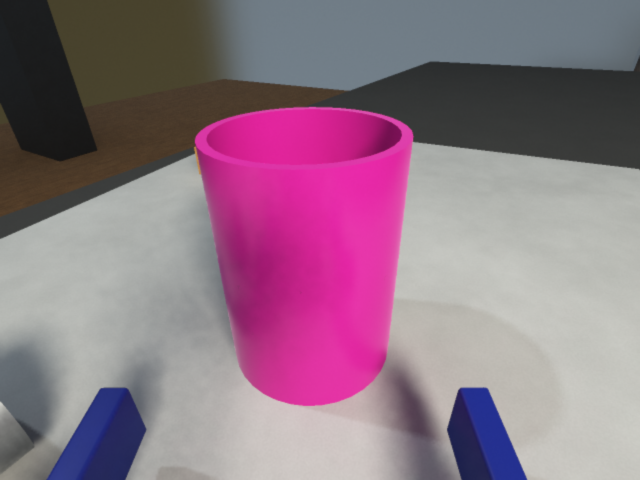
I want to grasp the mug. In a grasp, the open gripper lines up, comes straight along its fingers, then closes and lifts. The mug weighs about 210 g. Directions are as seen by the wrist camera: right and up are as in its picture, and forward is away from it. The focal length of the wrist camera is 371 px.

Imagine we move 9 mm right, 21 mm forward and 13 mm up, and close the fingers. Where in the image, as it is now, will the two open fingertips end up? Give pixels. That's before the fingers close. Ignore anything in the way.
[191, 349] and [456, 348]

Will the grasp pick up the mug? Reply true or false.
false
